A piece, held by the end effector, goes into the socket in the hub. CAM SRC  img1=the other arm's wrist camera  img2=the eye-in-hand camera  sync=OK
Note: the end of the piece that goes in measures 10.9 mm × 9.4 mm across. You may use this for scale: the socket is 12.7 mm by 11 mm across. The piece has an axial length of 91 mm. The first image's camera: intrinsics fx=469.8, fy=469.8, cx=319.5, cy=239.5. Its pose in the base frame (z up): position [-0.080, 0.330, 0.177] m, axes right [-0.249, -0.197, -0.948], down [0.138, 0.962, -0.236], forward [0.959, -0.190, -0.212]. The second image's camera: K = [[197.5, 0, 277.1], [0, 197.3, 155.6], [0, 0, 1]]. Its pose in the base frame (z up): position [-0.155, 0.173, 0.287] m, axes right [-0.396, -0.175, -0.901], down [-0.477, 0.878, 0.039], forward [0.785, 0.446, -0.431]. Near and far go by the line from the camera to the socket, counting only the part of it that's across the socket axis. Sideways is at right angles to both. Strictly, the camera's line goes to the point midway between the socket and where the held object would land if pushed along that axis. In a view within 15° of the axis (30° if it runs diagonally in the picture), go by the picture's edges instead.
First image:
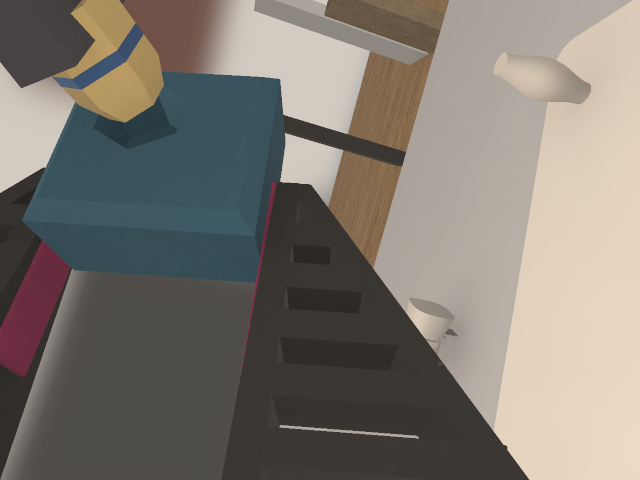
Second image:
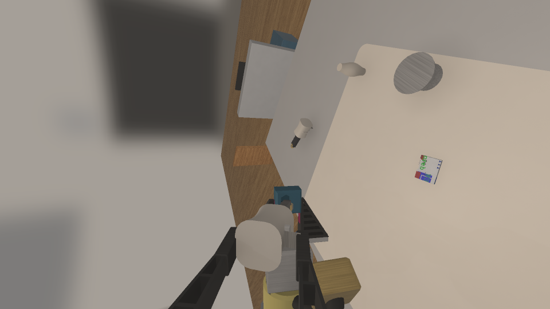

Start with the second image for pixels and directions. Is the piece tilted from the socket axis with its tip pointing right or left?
right

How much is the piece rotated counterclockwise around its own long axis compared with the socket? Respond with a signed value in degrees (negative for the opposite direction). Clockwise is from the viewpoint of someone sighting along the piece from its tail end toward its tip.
0

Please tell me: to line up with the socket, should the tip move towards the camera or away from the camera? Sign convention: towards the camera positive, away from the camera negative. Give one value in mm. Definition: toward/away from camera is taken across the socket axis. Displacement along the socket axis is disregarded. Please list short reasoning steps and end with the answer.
The second image: tip at (289, 205), socket at (286, 200)
The first image: tip at (136, 102), socket at (140, 112)
Let g be the gap along the axis, d the offset away from the second image's camera, and s the offset to the right in the second image
s ≈ 0.6 mm
In the second image it looks 6.0 mm out along the axis: 0.43 g + 0.9 d = 6.0
In the first image it looks 1.3 mm out along the axis: 0.74 g - 0.67 d - 0.08 s = 1.3
Solving: g = 5.5 mm, d = 4.0 mm
=> 4.0

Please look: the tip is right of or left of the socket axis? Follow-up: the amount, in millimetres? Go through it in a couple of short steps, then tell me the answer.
Tip at (289, 205), socket at (286, 200)
Gap along the axis ≈ 5.4 mm
Pushed straight in, it lands at (288, 203)
Its miss has a component of 0.6 px right
Scale that way ≈ 0.94 px/mm
Offset = 0.6 / 0.94 = 0.6 mm
=> right, 0.6 mm

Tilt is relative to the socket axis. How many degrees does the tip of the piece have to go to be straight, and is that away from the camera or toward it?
18°, toward the camera

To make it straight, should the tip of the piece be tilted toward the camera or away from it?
The tip should be tilted 18° toward the camera.

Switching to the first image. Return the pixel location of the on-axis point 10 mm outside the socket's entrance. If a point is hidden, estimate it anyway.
(112, 49)

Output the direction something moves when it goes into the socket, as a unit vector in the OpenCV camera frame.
[-0.01, 0.49, 0.87]

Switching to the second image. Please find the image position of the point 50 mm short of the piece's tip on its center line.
(275, 222)

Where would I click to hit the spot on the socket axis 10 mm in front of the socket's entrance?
(287, 204)

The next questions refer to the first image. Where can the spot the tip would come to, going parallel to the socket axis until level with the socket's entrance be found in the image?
(150, 133)
